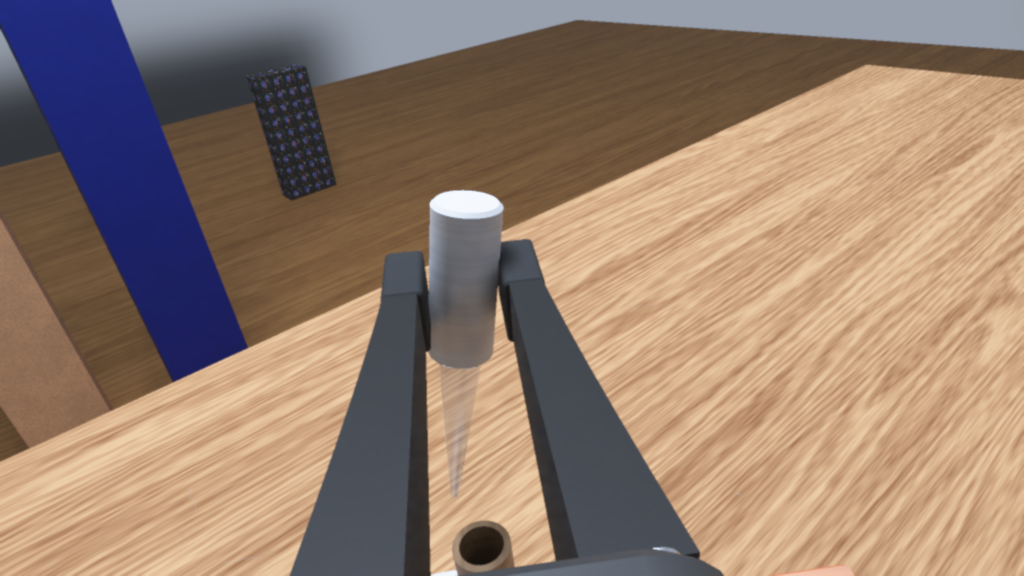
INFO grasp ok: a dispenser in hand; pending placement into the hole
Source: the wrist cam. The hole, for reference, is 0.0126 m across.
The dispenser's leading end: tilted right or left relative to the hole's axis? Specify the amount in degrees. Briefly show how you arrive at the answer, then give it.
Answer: Leading end at (454, 494)
50 mm back along its center line: (460, 350)
If it were straight, that would be at (425, 358)
The difference has a component of 36.4 px right
At about 3.97 px/mm, that's 36.4 / 3.97 = 9.2 mm
Its top leans asin(9.2 / 50) = 11° that way, so its leading end points left
So: 11° left

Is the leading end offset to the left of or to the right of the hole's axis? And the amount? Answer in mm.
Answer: 4.5 mm left

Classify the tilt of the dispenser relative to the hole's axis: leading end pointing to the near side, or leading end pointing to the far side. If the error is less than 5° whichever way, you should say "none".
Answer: none

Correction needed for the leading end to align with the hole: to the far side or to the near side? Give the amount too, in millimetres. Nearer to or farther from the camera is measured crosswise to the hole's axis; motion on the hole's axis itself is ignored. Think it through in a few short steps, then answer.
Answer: Leading end at (454, 494), hole at (481, 545)
Gap along the axis ≈ 5.1 mm
Pushed straight in, it lands at (457, 506)
Its miss has a component of 44.0 px to the far side
Scale that way ≈ 2.86 px/mm
Offset = 44.0 / 2.86 = 15.4 mm
So: 15.4 mm to the near side

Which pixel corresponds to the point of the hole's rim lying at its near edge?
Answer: (485, 564)

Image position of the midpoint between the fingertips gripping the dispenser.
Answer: (462, 274)

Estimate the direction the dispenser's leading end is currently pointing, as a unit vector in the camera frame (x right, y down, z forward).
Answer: [-0.07, 0.89, 0.45]

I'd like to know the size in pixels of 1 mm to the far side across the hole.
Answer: 3.1

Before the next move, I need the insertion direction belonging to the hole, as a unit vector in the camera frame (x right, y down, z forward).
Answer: [0.10, 0.85, 0.52]
